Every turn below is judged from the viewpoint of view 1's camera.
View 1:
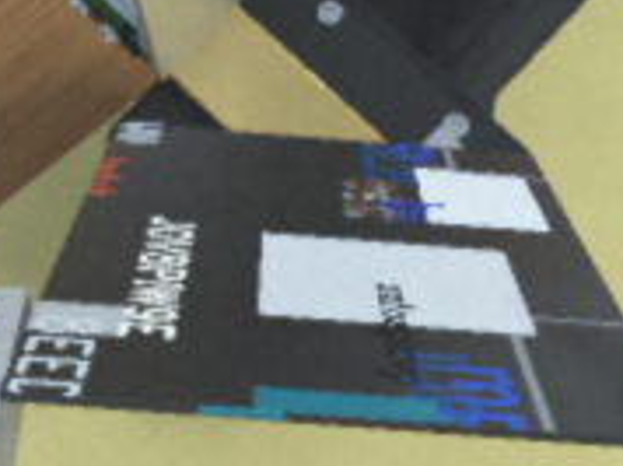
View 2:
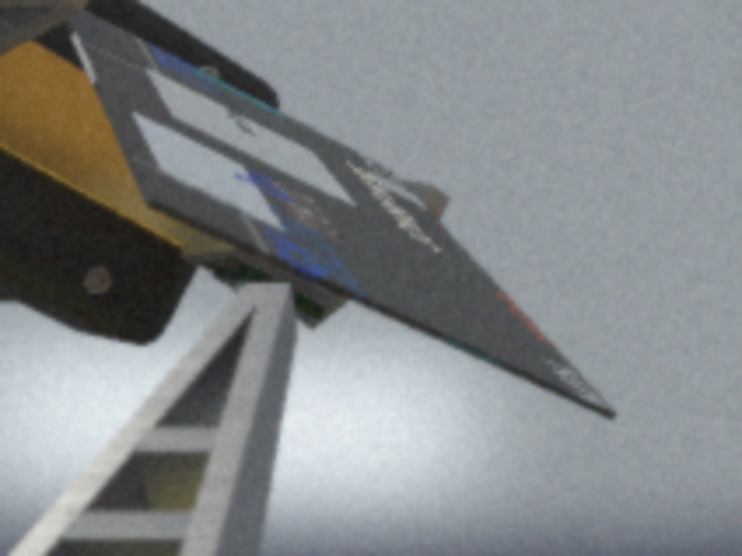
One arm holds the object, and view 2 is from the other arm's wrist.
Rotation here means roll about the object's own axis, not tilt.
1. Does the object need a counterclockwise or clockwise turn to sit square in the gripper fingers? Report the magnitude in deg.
counterclockwise, 5°
